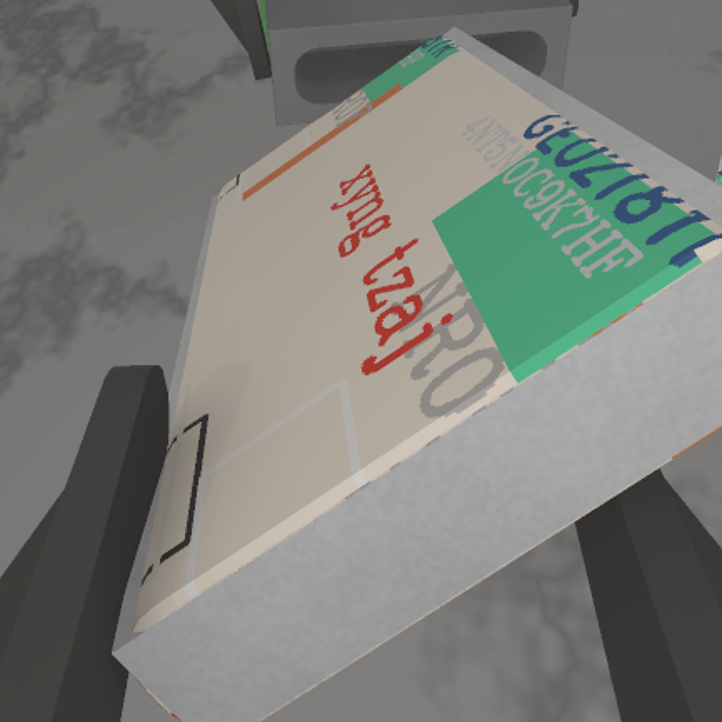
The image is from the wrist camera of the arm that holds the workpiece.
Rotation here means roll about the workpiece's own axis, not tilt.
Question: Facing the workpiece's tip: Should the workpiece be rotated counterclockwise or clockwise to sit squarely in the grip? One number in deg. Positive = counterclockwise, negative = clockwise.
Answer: 33
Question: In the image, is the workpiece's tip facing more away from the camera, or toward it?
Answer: Away
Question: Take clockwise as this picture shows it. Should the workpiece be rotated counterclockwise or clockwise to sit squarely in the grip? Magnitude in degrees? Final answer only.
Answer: 33° clockwise
